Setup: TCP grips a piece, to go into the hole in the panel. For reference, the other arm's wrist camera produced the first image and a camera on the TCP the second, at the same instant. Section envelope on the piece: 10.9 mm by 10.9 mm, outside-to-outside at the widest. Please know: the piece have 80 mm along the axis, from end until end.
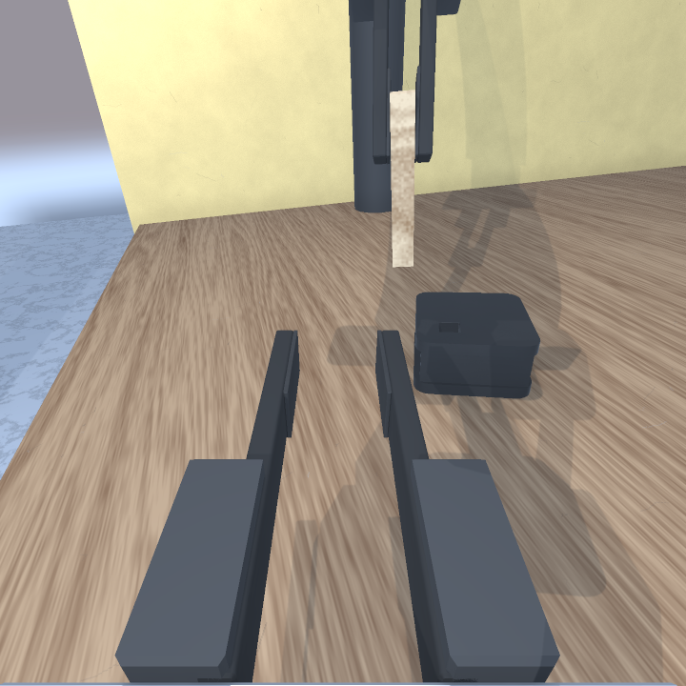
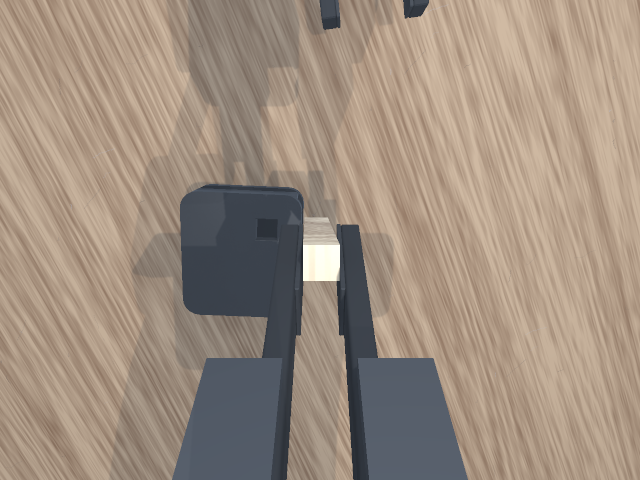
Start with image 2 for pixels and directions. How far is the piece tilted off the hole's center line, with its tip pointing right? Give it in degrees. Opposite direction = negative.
-2

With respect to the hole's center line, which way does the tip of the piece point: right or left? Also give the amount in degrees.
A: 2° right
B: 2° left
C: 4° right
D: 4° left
B

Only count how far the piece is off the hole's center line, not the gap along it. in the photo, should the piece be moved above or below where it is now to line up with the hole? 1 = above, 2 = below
2

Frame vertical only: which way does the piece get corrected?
Toward the bottom

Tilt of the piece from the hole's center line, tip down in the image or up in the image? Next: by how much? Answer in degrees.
down, 5°

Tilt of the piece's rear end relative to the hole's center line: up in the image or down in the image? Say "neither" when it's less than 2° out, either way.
up

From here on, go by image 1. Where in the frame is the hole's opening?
(449, 327)

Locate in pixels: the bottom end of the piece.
(402, 262)

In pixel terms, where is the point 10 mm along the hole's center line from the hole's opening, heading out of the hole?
(450, 312)

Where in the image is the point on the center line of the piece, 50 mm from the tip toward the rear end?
(402, 164)

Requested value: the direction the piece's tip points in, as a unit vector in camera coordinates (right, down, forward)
[0.09, 0.82, 0.57]

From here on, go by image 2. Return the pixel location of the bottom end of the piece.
(316, 228)

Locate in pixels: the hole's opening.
(266, 229)

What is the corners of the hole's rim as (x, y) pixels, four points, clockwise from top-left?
(255, 218), (277, 219), (276, 240), (255, 239)

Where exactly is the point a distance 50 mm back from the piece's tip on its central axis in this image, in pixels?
(318, 246)

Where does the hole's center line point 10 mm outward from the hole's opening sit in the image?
(264, 233)

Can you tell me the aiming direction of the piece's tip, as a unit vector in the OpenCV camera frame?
[-0.03, -0.15, 0.99]

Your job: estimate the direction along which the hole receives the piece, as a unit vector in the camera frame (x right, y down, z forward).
[0.00, -0.24, 0.97]

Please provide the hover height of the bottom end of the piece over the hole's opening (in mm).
44.4 mm

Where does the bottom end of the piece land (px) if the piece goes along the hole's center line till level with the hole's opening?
(316, 211)

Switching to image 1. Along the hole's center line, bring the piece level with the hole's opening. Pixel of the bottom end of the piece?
(400, 334)

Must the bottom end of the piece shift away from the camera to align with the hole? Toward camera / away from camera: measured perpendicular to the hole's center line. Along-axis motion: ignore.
yes

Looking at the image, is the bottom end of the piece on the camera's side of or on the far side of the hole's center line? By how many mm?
camera's side, 12.8 mm

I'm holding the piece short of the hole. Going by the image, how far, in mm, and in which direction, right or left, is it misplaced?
28.1 mm, left

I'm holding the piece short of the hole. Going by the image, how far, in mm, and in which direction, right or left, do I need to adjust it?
28.1 mm, right
